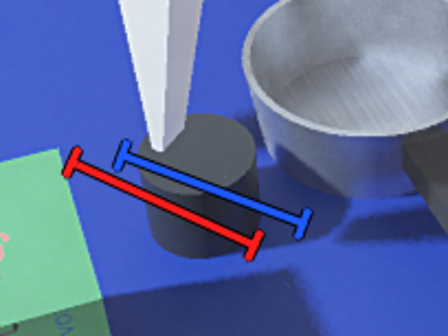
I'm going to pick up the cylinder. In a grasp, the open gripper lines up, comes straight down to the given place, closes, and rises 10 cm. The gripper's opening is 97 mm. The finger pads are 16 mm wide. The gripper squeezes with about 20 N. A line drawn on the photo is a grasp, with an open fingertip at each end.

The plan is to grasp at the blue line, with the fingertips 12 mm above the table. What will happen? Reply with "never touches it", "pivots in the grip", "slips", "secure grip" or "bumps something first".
secure grip
